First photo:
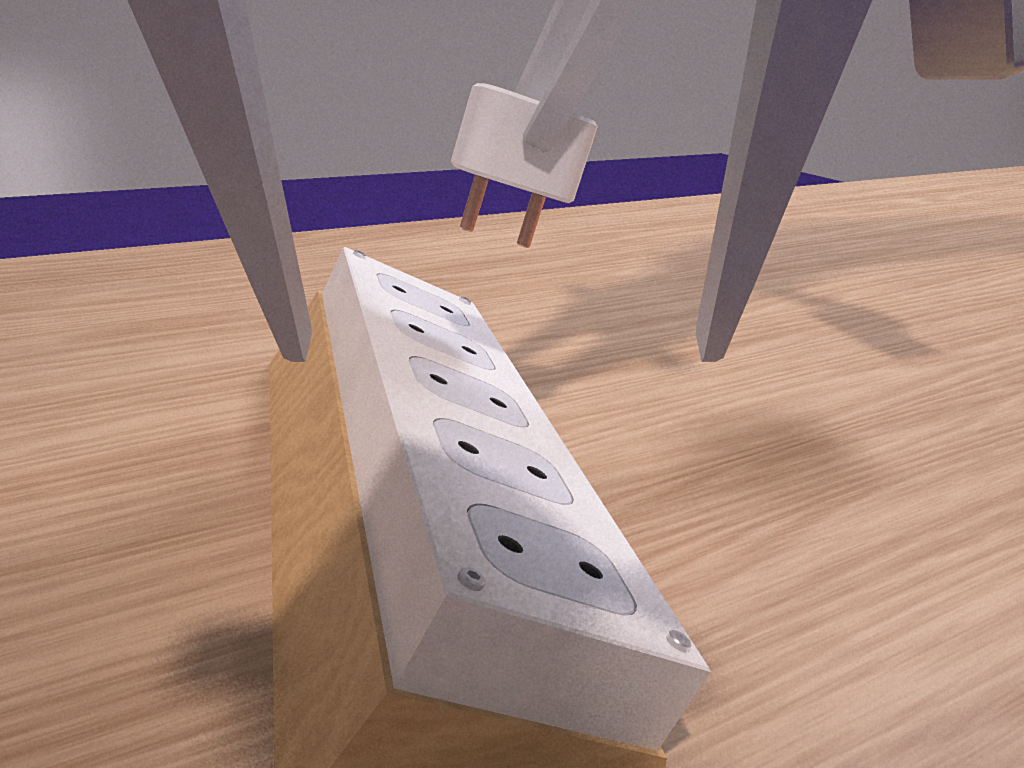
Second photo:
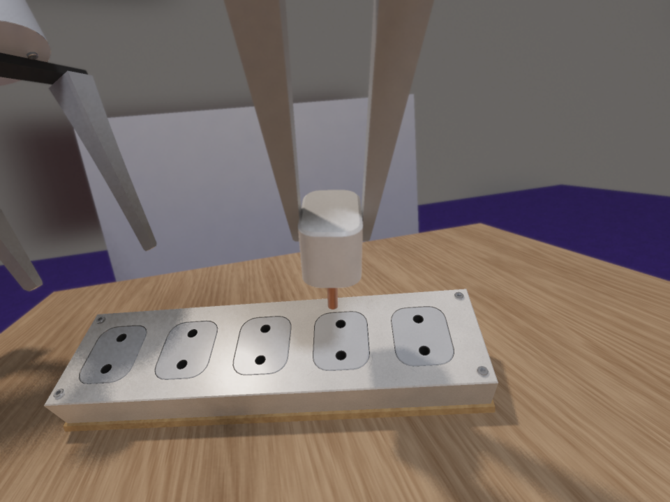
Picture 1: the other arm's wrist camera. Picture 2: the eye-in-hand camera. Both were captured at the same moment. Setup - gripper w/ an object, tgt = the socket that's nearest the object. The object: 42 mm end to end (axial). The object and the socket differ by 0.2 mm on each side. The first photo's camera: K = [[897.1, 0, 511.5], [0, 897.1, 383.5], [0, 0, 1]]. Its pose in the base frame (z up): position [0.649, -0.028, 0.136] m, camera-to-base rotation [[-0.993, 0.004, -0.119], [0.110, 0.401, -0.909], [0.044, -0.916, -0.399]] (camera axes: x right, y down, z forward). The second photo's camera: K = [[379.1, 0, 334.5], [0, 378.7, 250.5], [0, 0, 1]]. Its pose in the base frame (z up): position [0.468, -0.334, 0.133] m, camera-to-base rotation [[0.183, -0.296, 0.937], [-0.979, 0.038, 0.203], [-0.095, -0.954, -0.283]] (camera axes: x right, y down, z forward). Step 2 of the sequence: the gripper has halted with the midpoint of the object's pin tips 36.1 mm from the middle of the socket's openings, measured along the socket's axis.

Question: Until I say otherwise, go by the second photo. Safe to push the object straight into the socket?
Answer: No. Swing the object's back end 6.1 degrees left and 8.3 degrees towards the camera, pivoting on its tip. Then push it straight in.
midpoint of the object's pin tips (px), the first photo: (494, 238)
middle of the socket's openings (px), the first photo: (443, 339)
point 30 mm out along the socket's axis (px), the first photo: (485, 255)
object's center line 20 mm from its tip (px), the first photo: (514, 174)
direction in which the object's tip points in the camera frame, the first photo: [-0.30, 0.92, 0.24]
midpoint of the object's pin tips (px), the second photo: (333, 292)
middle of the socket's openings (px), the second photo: (340, 339)
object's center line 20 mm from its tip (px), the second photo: (332, 255)
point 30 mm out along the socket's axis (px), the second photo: (334, 301)
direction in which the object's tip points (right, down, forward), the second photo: [0.02, 0.83, 0.55]
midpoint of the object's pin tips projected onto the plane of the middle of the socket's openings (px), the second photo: (341, 339)
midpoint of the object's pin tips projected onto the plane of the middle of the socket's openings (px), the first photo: (443, 339)
